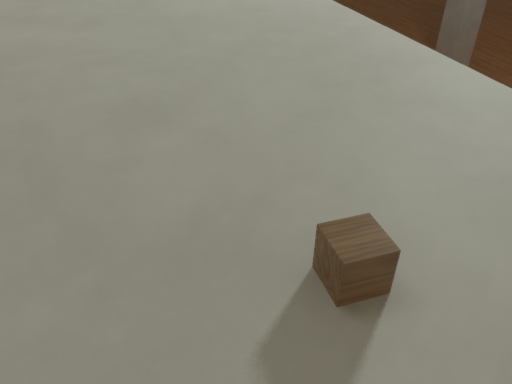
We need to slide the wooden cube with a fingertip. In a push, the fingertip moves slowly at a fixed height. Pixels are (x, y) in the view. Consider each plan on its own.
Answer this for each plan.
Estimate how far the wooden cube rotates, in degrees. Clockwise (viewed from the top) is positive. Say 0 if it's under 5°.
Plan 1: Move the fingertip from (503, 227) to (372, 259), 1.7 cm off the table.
51
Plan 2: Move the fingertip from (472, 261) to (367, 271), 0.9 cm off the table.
44
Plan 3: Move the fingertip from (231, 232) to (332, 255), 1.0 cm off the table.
18
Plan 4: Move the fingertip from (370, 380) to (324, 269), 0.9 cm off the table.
29
